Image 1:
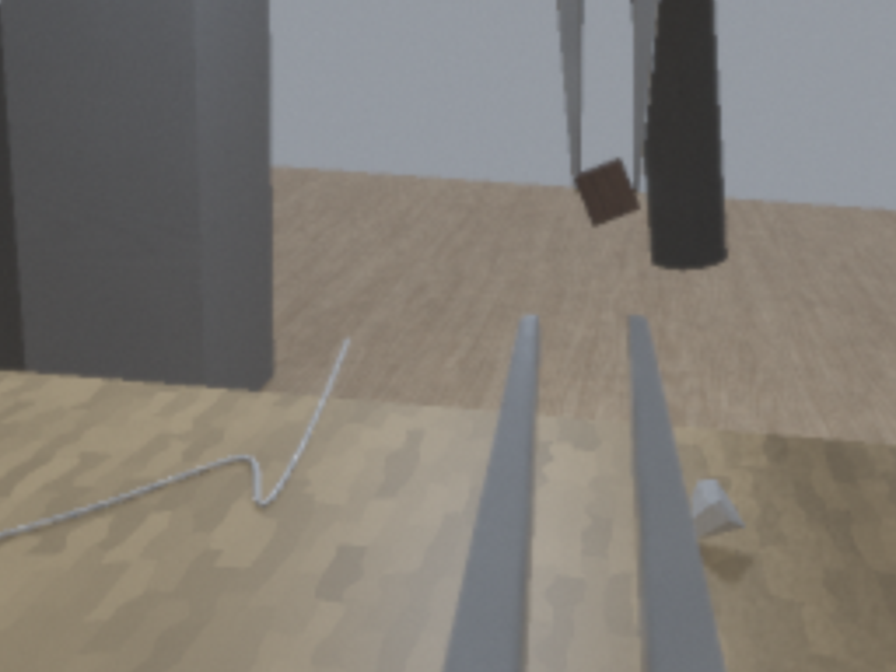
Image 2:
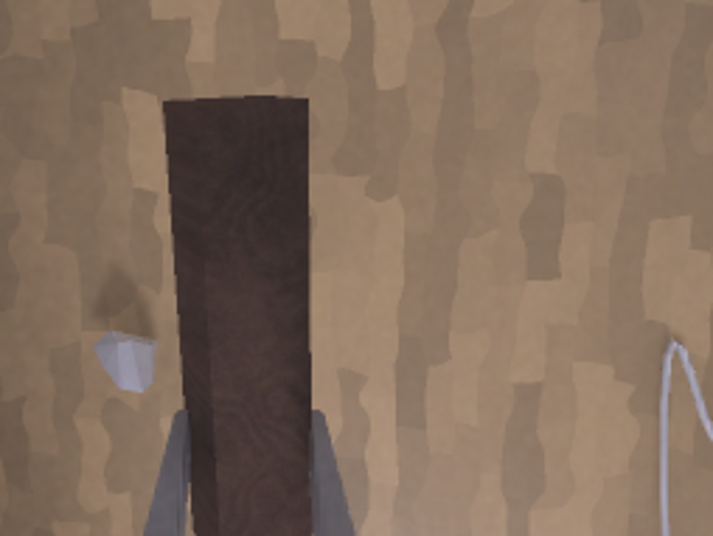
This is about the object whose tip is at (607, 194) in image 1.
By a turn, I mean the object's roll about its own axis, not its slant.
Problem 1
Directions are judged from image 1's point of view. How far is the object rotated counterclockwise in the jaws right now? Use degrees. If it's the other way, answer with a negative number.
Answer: 21.3

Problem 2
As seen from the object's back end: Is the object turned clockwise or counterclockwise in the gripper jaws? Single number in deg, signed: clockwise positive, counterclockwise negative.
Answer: 21.3

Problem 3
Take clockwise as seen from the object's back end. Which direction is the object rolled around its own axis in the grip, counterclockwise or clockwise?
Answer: clockwise

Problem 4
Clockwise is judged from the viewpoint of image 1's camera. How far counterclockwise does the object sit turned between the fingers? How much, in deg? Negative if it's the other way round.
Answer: 21.3
